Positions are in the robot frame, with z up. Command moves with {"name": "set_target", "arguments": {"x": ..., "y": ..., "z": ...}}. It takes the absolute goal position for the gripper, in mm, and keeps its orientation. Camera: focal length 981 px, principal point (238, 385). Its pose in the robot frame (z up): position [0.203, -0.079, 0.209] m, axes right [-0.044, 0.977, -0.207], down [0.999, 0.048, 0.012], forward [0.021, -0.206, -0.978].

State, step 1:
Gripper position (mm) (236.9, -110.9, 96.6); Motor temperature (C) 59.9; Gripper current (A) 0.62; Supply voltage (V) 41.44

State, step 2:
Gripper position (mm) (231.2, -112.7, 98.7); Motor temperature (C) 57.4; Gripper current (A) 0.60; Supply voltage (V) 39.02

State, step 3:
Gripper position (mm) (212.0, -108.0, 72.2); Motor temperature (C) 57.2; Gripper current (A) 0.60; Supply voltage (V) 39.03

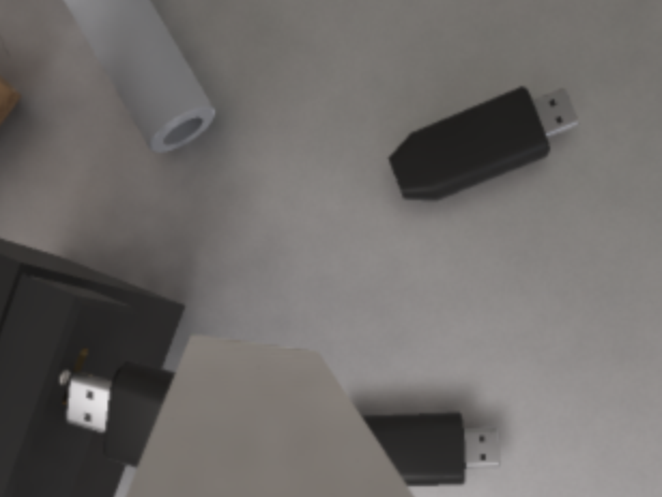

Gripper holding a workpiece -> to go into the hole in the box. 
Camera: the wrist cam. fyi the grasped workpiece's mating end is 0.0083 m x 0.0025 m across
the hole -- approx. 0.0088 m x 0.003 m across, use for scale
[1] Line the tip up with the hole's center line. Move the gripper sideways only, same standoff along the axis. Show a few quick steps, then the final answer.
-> Now at (212.0, -108.0, 72.2)
Move by (-2.7, 0.9, -0.1)
x: 212.0 - 2.7 = 209.3
y: -108.0 + 0.9 = -107.1
z: 72.2 - 0.1 = 72.1
Answer: {"name": "set_target", "arguments": {"x": 209.3, "y": -107.1, "z": 72.1}}
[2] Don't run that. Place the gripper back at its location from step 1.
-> {"name": "set_target", "arguments": {"x": 236.9, "y": -110.9, "z": 96.6}}
